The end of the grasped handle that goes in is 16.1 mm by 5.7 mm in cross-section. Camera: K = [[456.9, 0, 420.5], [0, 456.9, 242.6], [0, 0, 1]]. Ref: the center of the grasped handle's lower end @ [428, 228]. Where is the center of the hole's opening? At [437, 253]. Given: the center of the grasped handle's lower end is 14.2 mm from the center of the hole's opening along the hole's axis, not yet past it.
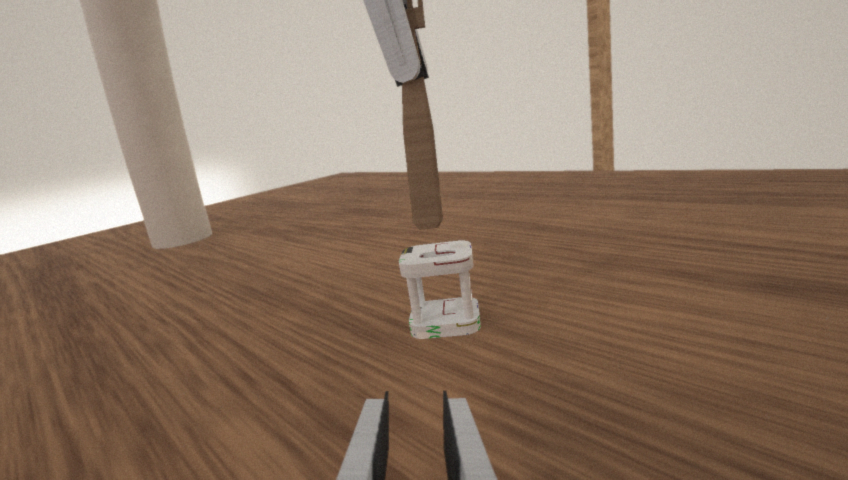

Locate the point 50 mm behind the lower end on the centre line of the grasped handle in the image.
[418, 132]
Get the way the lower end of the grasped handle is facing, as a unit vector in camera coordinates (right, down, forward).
[0.11, 0.99, 0.05]
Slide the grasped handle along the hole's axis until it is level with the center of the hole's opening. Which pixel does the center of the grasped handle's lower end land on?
[432, 254]
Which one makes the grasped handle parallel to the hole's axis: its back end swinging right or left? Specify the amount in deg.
Left, 2 degrees
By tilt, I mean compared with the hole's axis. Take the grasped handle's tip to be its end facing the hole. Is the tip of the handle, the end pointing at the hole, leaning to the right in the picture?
No
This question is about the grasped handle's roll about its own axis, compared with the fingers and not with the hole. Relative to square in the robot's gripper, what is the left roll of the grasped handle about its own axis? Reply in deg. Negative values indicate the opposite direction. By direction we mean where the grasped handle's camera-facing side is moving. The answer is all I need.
-9
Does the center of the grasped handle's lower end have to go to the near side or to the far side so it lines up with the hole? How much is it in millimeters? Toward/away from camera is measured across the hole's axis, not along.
Near side, 0.3 mm
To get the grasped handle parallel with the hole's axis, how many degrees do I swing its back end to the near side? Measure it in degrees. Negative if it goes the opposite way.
13
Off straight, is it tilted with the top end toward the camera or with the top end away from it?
Top away
